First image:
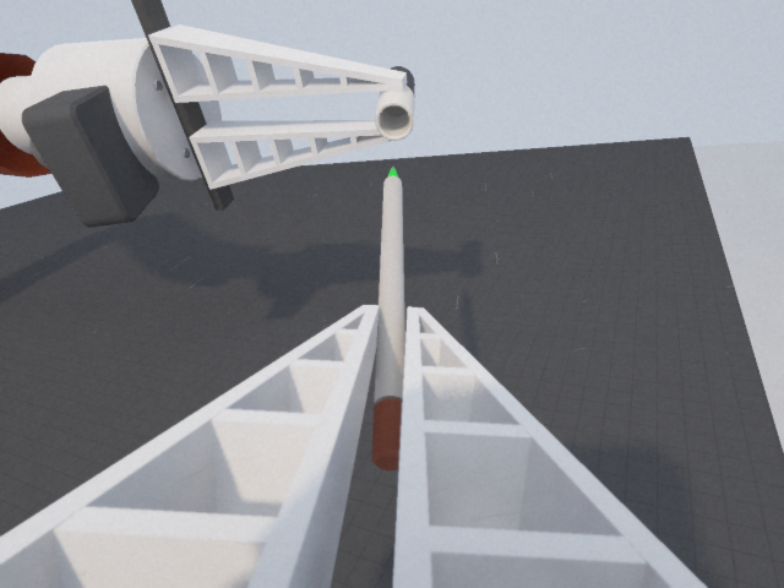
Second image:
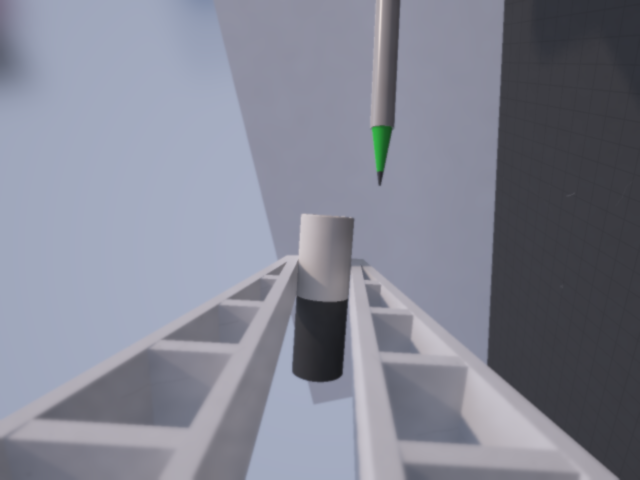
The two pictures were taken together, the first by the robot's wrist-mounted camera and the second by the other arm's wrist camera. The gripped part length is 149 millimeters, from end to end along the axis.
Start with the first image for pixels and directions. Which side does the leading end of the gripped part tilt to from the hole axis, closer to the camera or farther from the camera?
Farther
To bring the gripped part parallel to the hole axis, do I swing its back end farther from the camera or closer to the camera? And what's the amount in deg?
Farther, 2.2°
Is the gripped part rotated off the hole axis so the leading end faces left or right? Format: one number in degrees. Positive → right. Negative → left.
-2.0
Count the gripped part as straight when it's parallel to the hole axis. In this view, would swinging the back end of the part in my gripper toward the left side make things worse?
No
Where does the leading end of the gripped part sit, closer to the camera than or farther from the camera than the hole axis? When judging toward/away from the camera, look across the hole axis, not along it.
Farther
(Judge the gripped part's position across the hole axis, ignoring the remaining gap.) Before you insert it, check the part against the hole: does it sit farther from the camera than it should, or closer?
Farther
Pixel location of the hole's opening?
[394, 121]
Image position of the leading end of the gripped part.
[393, 166]
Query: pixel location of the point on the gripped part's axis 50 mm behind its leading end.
[392, 223]
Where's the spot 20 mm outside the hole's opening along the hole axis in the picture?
[392, 140]
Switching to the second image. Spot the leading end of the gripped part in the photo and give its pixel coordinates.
[379, 186]
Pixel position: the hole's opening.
[328, 215]
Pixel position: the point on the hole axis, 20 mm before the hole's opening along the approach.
[332, 153]
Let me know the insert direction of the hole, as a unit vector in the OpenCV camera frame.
[-0.07, 0.99, 0.09]
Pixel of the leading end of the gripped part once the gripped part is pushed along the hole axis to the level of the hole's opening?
[376, 219]
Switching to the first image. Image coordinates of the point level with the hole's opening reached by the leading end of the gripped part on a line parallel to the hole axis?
[394, 156]
